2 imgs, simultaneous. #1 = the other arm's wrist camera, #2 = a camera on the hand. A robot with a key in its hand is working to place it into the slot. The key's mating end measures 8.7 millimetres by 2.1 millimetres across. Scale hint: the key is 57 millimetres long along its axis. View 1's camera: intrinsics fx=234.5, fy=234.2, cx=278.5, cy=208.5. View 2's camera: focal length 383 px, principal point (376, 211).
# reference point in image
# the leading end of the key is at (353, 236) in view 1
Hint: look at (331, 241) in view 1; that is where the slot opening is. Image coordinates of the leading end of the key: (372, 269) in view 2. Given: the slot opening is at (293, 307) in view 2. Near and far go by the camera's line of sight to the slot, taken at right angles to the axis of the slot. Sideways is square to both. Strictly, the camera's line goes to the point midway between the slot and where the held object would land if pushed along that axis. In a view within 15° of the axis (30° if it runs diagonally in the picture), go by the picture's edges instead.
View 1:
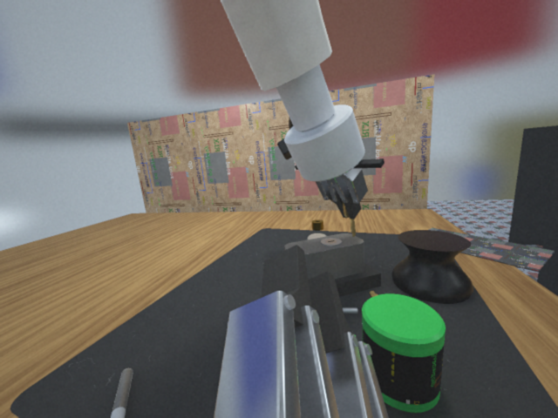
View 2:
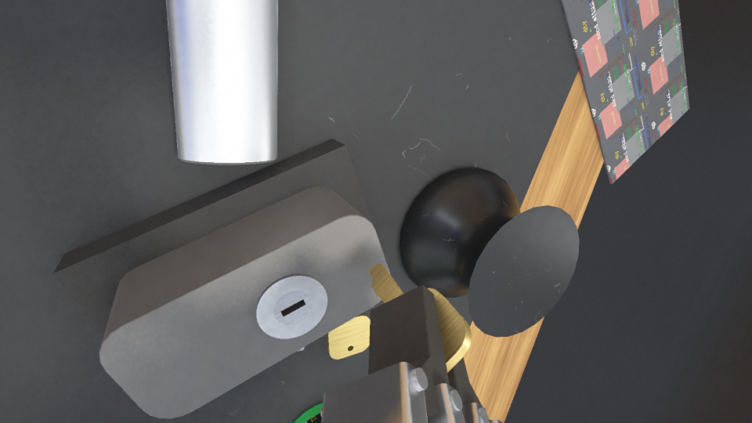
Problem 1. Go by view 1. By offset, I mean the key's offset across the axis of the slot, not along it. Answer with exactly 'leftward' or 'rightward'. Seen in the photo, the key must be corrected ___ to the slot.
leftward
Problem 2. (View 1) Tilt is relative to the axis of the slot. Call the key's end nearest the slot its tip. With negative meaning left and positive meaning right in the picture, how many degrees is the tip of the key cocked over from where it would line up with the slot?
5°
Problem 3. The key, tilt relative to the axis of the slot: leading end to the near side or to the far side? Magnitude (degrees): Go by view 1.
2° to the far side
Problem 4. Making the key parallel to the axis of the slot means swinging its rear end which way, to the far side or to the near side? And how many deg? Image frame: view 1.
2° to the far side
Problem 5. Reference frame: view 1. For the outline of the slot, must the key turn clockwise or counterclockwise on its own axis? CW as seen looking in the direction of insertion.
clockwise
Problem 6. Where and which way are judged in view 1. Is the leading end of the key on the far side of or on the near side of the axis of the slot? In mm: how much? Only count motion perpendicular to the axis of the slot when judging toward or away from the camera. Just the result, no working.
16.2 mm to the far side
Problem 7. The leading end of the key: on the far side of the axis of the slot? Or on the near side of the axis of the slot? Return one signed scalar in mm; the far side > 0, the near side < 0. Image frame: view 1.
16.2
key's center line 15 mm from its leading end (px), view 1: (352, 226)
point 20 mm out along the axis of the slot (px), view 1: (330, 227)
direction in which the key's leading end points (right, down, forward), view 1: [0.18, 0.96, 0.22]
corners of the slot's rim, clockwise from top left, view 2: (280, 311), (303, 299), (306, 304), (283, 316)
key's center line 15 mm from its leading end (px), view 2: (385, 289)
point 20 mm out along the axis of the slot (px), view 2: (308, 340)
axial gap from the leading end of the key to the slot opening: 1.2 mm
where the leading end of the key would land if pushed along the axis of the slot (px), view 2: (371, 267)
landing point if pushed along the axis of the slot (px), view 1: (353, 237)
